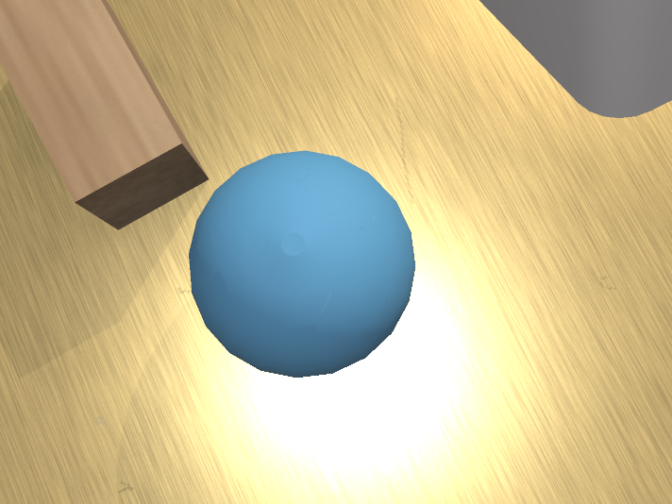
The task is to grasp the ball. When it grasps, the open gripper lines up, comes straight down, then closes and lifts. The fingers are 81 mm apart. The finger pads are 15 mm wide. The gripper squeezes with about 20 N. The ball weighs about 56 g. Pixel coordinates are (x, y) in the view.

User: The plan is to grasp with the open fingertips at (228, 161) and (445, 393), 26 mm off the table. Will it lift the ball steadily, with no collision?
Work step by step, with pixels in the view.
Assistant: Way in: clear.
The fingers overlap it by 30 mm from their tips.
Width at the pads: 55 mm
Once gripped, the pads press on it head-on.
Weight: about 56 g
Center of mass: (302, 263), 4 mm horizontally from the middle of where it's gripped
The pads can hold that.
Answer: Yes.
